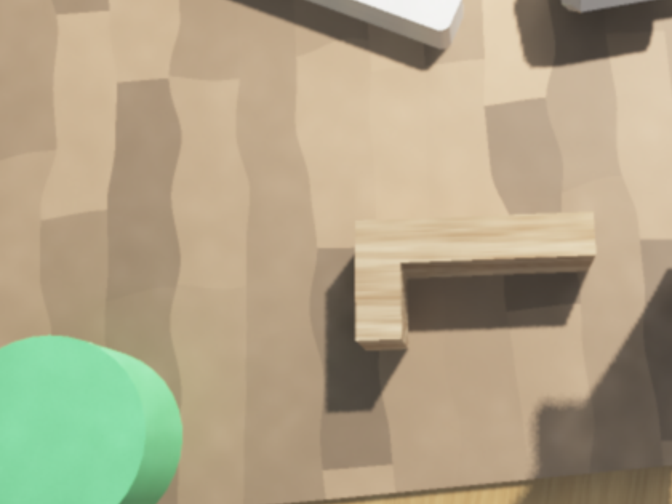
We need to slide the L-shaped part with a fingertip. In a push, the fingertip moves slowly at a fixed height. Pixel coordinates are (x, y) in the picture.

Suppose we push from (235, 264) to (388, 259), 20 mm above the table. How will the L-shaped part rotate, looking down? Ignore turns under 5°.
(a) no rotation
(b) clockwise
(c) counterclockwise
a
